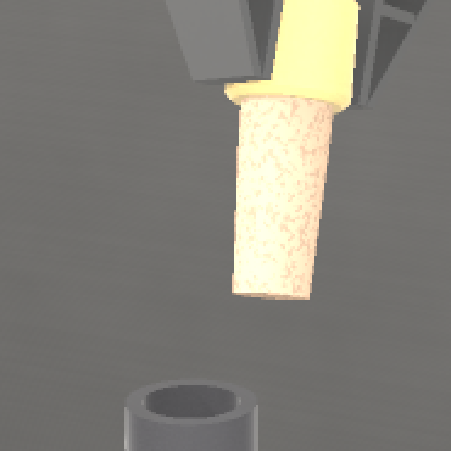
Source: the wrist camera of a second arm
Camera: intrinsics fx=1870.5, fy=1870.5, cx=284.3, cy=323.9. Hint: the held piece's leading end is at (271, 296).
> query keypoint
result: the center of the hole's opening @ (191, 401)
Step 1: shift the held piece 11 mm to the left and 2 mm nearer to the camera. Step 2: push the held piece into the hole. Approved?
No. Swing the held piece's upper end 5 deg to the left and 21 deg nearer to the camera, pivoting on its bottom. Then make that move, and guide it straight in.
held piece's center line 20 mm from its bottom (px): (283, 147)
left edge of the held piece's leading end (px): (232, 292)
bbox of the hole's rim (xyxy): [142, 384, 239, 418]
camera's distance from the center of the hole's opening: 25.2 cm
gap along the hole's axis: 14 mm
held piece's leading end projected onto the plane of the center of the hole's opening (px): (270, 395)
